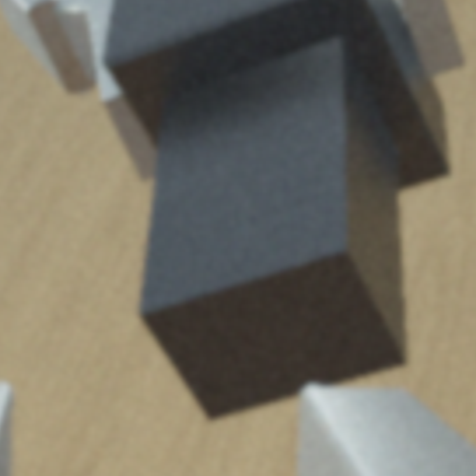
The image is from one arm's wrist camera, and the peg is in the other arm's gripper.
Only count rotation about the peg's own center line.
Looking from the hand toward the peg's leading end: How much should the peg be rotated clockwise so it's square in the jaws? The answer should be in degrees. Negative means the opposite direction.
-5
